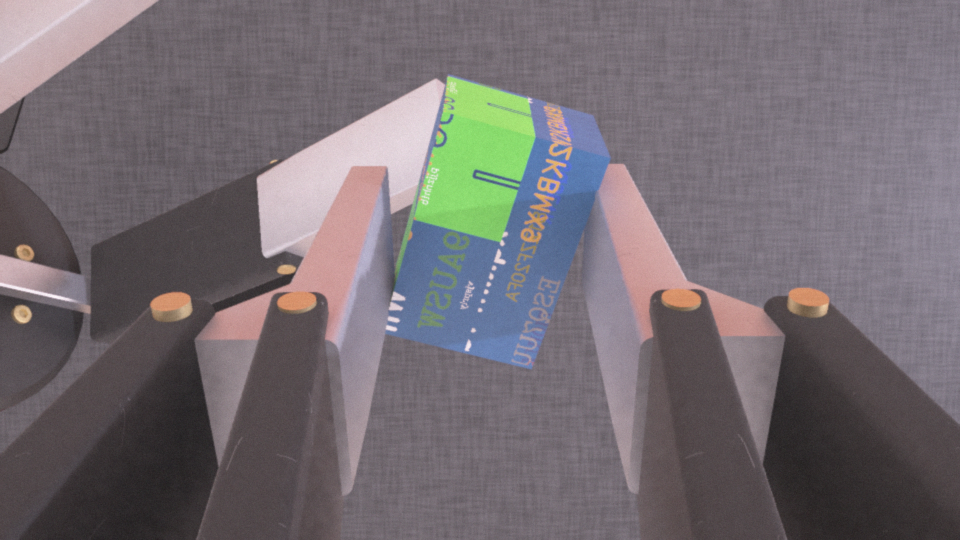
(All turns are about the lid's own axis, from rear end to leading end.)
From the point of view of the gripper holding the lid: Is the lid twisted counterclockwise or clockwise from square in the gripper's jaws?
clockwise
